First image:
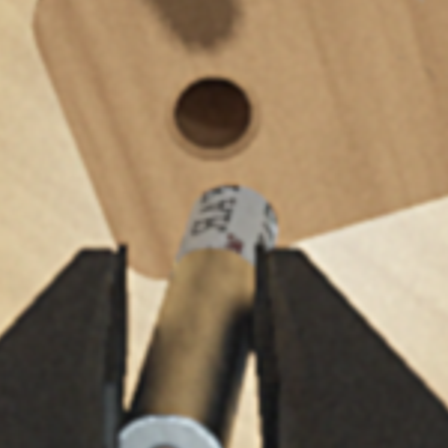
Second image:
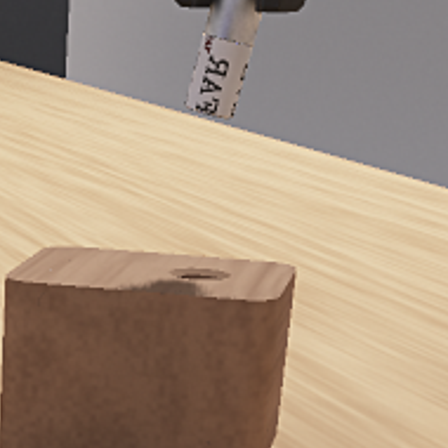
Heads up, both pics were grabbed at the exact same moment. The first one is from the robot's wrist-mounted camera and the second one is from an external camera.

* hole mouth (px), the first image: (213,116)
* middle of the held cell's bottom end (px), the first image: (234,222)
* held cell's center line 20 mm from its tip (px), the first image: (208,317)
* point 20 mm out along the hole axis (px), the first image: (215,173)
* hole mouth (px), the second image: (199,273)
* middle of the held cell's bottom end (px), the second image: (208,113)
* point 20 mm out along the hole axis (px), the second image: (208,176)
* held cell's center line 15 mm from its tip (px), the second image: (229,36)
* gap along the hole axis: 32.2 mm
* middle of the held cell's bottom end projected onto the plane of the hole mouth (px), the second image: (193,272)
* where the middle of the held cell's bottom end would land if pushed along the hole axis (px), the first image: (227,123)
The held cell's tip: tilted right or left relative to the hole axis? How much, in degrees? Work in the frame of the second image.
11° left
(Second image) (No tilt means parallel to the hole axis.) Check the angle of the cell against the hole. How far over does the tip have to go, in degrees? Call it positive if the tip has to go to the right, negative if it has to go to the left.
+11°
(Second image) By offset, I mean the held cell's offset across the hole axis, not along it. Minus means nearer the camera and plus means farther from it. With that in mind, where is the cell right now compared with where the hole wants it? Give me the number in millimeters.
+1.8 mm
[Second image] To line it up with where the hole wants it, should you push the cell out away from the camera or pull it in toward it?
Pull in
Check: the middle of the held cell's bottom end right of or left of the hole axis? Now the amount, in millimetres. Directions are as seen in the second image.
1.3 mm left
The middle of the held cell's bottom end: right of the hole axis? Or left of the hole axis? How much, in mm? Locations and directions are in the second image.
1.3 mm left
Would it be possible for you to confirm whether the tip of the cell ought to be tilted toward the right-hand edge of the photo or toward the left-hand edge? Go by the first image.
It ought to be tilted toward the left-hand edge.
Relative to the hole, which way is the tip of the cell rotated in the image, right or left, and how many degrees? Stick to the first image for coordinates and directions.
Right, 10 degrees
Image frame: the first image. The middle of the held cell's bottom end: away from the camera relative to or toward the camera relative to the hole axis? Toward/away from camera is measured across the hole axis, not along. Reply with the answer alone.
away
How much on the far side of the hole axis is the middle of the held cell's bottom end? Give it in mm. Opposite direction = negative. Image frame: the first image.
1.2
